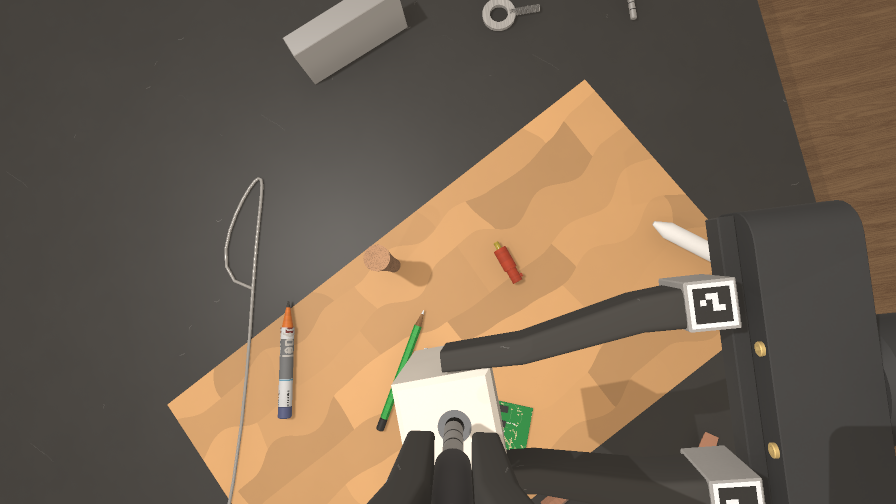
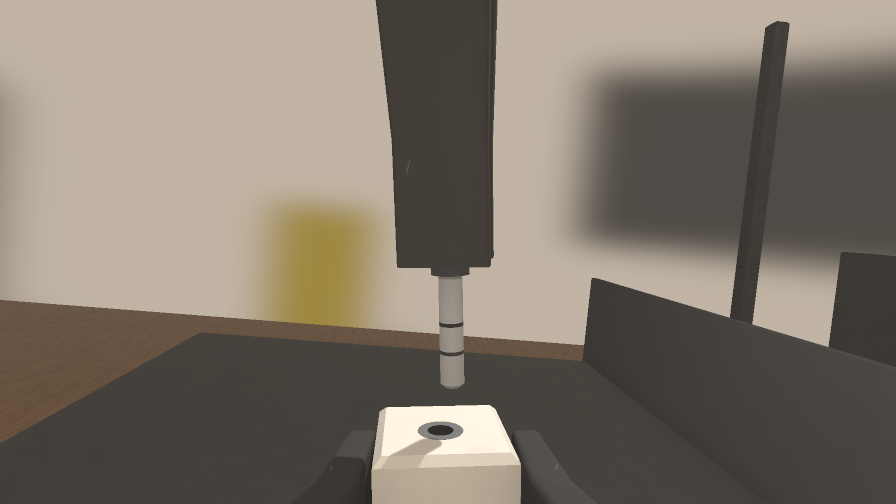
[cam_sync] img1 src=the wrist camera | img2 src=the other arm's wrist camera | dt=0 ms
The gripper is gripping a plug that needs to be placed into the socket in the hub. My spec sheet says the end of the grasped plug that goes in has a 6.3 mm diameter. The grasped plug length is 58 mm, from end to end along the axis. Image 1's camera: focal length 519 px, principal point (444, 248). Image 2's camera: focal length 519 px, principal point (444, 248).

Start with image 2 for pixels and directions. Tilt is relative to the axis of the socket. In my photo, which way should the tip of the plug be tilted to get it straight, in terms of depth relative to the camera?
Toward the camera

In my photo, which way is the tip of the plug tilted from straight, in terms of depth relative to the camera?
Away from the camera

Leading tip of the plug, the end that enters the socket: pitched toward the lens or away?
Away

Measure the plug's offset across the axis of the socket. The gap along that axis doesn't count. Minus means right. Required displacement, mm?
3 mm

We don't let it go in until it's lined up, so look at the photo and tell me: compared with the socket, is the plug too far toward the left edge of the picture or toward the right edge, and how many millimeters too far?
Toward the right edge, 3 mm
